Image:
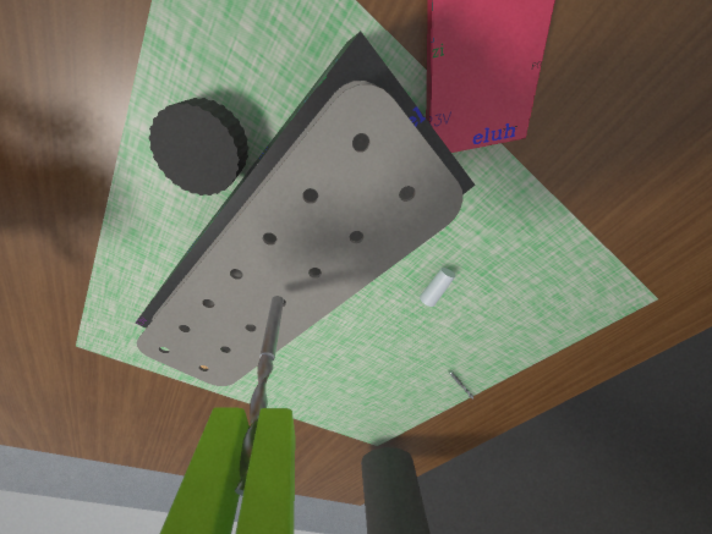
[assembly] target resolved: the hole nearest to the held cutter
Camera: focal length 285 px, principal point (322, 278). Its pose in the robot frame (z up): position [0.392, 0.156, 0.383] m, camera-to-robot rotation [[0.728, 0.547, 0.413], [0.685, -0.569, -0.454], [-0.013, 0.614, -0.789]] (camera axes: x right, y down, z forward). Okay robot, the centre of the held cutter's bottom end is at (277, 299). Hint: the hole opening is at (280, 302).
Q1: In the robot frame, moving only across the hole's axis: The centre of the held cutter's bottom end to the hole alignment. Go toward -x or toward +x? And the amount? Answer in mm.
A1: +x, 4 mm
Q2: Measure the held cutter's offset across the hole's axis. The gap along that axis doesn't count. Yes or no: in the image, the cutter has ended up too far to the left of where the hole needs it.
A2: Yes
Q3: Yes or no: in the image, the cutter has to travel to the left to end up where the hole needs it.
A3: No
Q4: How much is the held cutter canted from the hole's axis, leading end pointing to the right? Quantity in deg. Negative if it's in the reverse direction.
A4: -1
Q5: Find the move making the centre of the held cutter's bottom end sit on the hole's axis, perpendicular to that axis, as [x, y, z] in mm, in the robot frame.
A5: [4.3, -5.2, 0.0]
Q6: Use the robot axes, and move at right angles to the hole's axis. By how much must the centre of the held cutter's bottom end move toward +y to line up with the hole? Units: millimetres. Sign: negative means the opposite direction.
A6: -5
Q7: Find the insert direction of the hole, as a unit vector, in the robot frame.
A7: [0.00, 0.00, -1.00]
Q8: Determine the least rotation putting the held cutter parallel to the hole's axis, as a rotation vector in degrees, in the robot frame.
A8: [3, 1, 0]
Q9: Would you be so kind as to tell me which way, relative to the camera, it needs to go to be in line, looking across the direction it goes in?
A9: Away from the camera
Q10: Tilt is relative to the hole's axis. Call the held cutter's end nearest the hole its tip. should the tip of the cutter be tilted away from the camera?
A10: no
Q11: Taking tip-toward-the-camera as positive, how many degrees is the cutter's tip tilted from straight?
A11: -3 degrees
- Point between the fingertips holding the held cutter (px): (256, 423)
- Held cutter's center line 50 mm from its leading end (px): (251, 441)
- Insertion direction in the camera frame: [0.01, -0.61, 0.79]
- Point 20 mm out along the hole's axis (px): (272, 342)
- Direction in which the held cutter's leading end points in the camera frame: [-0.01, -0.58, 0.82]
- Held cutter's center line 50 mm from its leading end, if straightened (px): (247, 446)
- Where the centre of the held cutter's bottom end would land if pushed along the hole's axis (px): (279, 289)
